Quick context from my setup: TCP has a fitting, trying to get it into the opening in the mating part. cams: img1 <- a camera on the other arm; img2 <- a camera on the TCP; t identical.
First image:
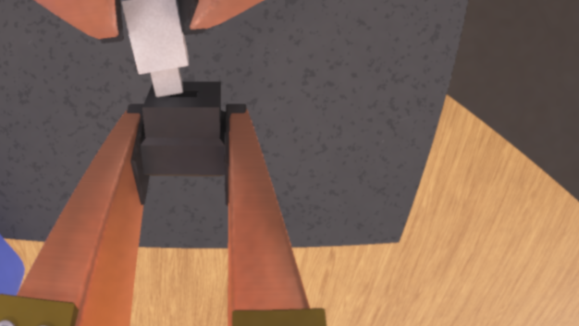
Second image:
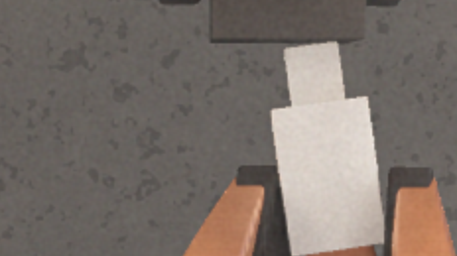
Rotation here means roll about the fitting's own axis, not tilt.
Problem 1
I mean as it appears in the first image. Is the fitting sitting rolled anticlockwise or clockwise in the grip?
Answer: clockwise
